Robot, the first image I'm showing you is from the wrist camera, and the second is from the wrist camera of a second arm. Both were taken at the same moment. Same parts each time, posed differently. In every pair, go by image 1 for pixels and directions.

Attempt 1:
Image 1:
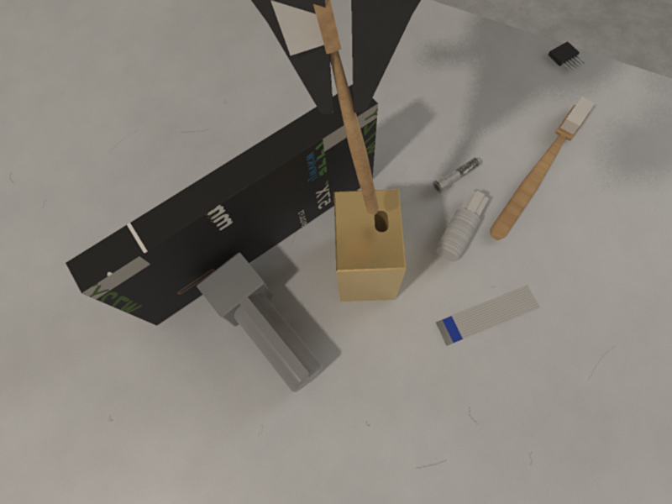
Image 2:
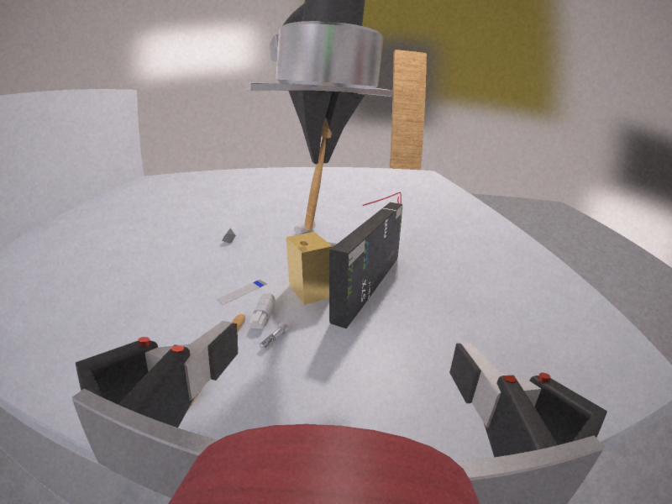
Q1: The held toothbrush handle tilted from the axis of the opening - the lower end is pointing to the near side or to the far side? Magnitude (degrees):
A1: Near side, 4 degrees

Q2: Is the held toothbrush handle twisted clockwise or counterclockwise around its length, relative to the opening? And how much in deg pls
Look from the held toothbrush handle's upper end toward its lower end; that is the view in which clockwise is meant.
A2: Counterclockwise, 10 degrees

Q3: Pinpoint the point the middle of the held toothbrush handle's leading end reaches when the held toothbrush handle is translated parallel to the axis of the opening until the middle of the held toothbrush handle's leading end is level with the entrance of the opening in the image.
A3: (371,221)

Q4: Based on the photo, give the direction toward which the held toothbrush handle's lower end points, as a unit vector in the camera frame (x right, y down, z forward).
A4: [0.20, 0.42, 0.88]

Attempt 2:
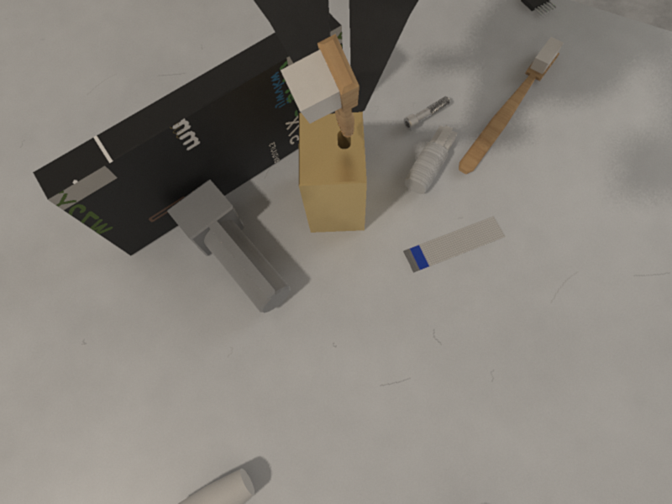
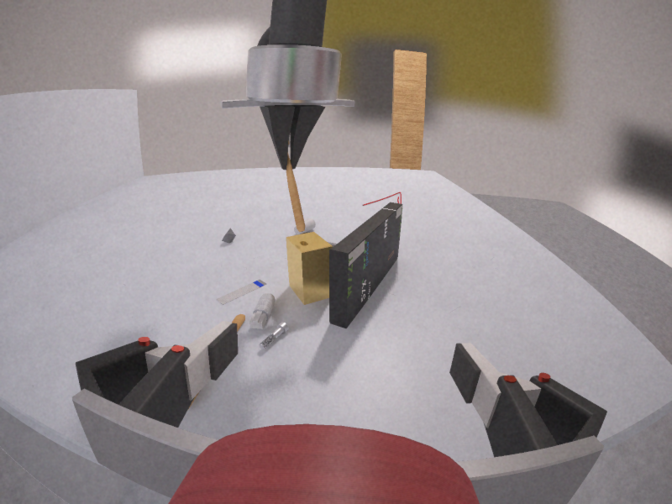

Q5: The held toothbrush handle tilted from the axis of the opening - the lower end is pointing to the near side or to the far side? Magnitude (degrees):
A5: Far side, 30 degrees

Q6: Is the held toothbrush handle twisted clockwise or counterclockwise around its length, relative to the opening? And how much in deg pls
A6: Counterclockwise, 23 degrees

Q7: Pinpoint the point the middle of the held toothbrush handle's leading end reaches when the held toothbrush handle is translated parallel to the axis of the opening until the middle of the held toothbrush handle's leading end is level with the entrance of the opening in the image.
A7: (346,142)

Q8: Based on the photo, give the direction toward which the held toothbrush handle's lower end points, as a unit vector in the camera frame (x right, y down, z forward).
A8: [0.03, -0.17, 0.98]

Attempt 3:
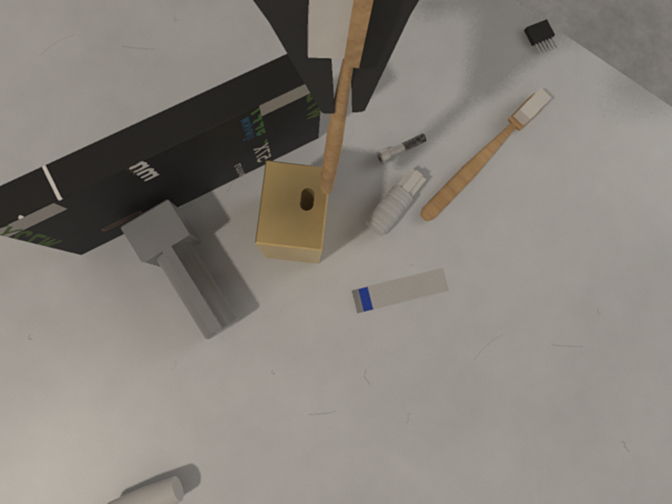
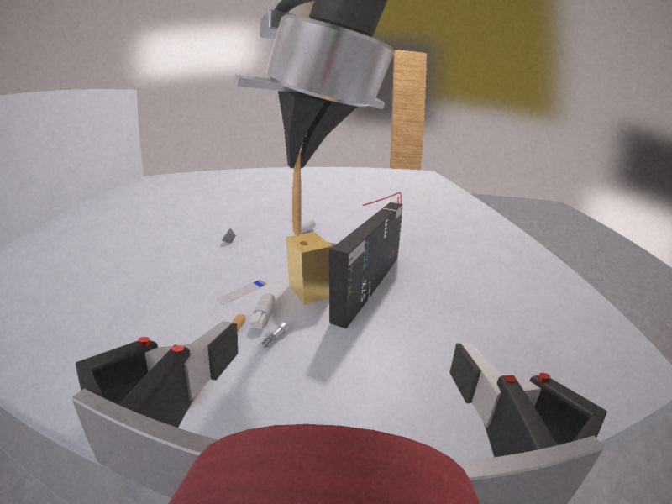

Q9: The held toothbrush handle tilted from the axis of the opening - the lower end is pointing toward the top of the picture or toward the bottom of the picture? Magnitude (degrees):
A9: Down, 7 degrees

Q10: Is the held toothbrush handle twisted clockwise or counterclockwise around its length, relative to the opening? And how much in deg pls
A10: Counterclockwise, 7 degrees

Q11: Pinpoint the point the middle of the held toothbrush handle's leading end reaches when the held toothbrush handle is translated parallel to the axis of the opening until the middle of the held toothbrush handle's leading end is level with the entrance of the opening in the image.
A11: (325,194)

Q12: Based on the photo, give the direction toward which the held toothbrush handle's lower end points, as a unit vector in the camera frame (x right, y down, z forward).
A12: [-0.09, 0.26, 0.96]
